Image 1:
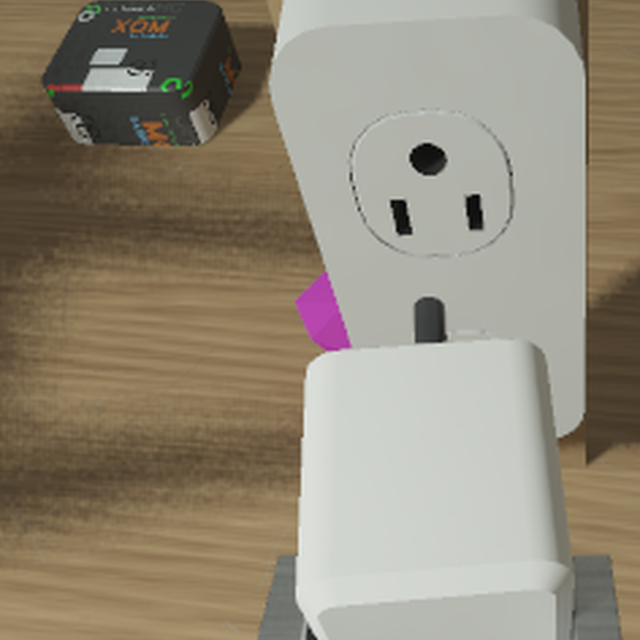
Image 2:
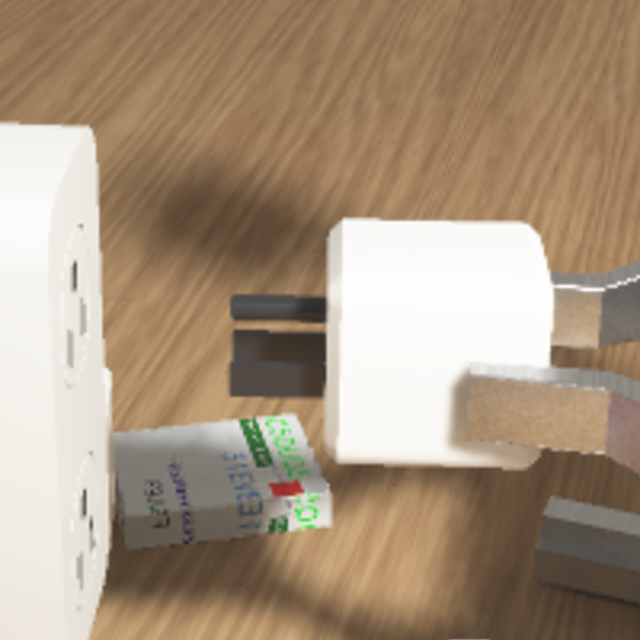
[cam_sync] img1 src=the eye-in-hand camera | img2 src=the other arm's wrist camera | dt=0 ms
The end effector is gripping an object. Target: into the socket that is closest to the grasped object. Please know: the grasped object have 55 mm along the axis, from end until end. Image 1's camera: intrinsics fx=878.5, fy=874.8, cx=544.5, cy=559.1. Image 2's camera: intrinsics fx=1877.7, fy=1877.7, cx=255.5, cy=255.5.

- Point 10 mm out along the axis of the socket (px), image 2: [131, 309]
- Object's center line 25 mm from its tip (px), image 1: [439, 462]
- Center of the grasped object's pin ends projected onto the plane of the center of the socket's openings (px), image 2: [76, 329]
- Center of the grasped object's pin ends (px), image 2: [230, 336]

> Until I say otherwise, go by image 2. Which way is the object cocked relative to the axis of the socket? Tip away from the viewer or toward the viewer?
Toward
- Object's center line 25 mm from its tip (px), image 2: [370, 340]

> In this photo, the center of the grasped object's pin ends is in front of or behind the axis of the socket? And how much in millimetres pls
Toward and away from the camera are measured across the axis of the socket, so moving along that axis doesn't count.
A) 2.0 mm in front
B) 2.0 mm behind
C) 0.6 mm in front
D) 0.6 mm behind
B

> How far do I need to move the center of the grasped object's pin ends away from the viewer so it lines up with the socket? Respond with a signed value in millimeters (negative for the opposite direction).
-2.0
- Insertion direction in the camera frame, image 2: [-1.00, -0.04, 0.08]
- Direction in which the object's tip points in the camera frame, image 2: [-1.00, -0.02, 0.04]
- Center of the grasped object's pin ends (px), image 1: [433, 333]
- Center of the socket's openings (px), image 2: [75, 306]
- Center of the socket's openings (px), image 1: [433, 190]
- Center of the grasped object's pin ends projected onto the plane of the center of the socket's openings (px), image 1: [436, 213]
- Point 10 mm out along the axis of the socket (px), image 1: [432, 231]

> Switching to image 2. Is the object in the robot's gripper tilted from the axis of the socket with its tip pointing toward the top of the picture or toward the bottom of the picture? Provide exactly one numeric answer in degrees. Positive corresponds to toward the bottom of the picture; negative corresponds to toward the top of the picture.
1
